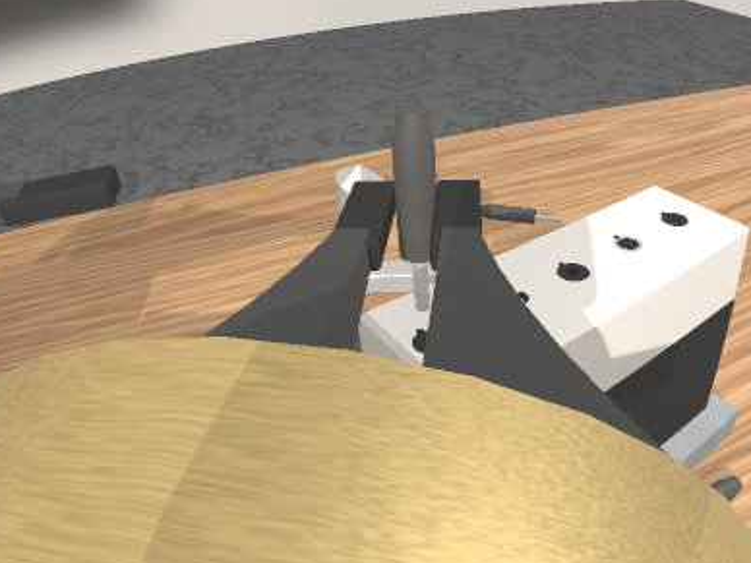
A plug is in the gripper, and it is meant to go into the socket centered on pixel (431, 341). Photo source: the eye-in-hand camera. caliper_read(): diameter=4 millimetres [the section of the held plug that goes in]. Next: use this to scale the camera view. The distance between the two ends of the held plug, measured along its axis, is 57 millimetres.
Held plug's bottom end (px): (422, 308)
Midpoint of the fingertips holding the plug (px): (417, 193)
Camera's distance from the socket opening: 16.7 cm
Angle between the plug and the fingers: 86.4°
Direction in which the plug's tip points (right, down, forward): [0.01, 0.89, 0.46]

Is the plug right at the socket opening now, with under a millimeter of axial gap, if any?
Yes
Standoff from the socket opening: 0.2 mm
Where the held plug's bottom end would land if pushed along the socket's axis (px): (422, 309)
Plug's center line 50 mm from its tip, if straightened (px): (412, 136)

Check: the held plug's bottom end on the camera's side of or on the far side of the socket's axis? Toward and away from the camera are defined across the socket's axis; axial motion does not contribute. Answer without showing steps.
Far side

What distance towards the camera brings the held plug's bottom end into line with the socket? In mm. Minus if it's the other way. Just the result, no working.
14.5

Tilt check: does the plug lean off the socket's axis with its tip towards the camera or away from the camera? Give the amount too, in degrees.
Away, 0.1°

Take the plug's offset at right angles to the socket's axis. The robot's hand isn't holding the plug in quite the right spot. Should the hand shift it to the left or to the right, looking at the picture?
It should shift it to the right.

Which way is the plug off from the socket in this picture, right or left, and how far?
Left, 1.7 mm
